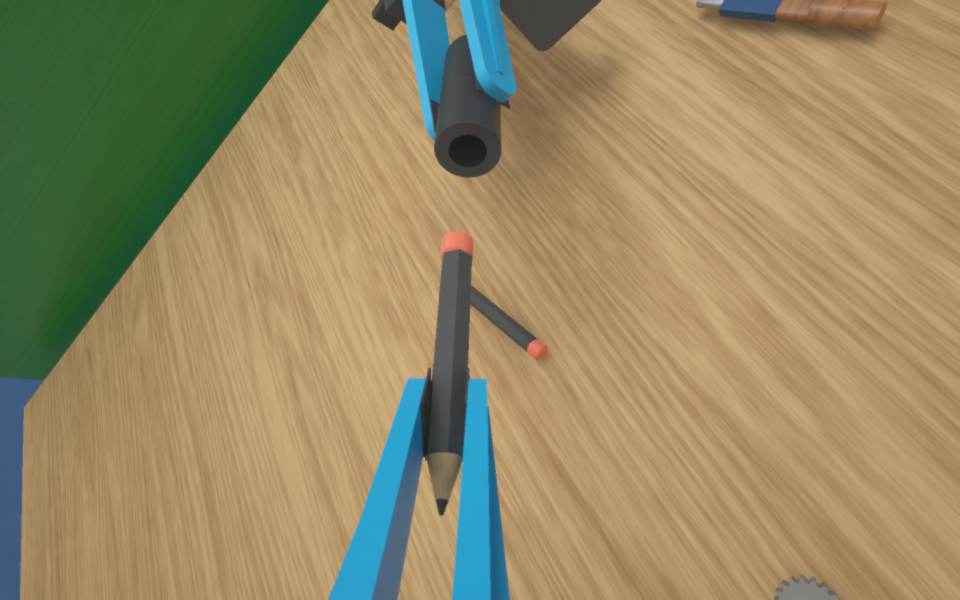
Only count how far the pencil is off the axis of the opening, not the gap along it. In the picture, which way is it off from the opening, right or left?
left
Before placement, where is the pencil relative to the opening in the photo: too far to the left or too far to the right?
It's too far to the left.
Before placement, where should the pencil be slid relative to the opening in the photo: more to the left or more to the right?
It should be slid more to the right.
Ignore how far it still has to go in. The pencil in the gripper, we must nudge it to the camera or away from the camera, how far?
To the camera, 14 mm.
